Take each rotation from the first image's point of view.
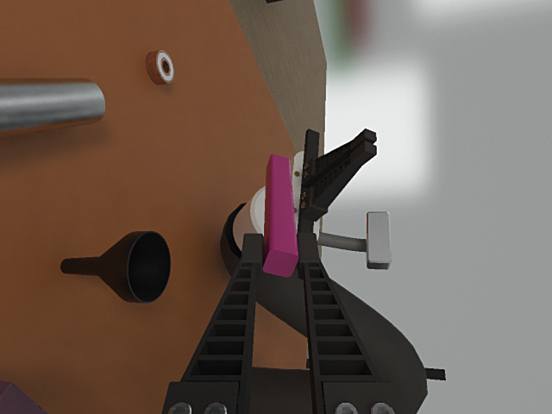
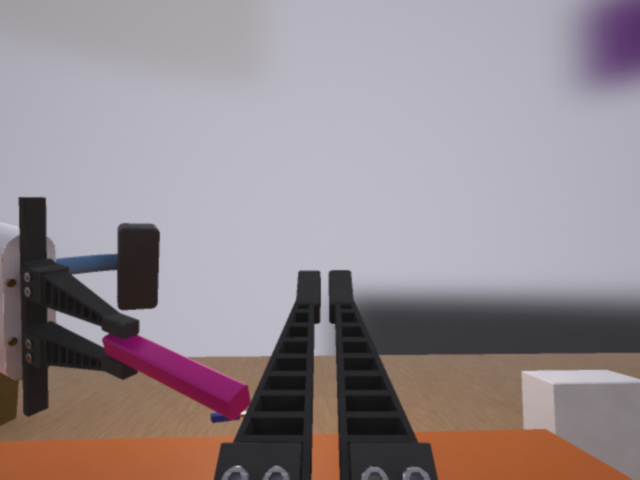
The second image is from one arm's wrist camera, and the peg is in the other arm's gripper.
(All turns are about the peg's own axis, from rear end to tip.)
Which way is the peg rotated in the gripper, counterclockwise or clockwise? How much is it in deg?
18 degrees clockwise
